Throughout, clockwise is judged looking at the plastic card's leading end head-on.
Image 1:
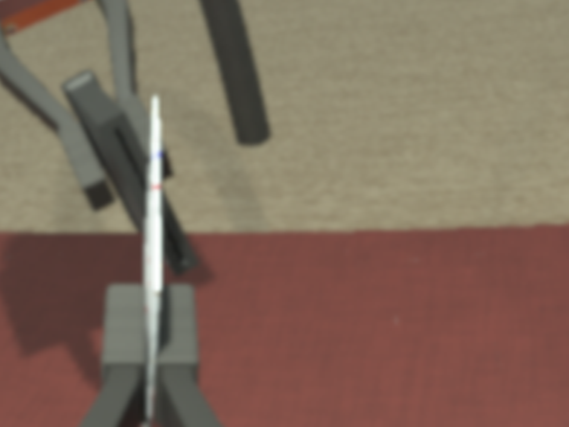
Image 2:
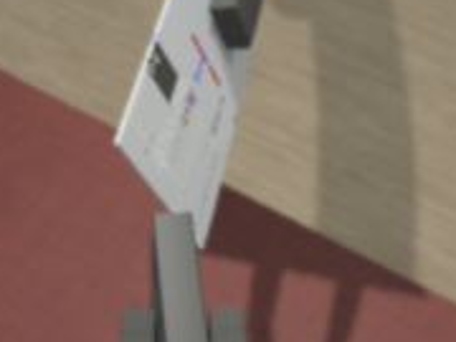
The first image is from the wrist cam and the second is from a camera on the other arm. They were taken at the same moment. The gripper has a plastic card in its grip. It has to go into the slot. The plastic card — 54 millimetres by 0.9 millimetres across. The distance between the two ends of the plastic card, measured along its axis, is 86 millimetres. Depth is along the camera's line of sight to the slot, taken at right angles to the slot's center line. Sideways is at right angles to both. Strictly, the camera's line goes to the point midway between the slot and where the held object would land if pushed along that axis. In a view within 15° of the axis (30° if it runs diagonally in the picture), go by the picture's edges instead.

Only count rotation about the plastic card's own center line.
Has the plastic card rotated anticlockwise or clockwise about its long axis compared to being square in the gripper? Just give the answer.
Anticlockwise
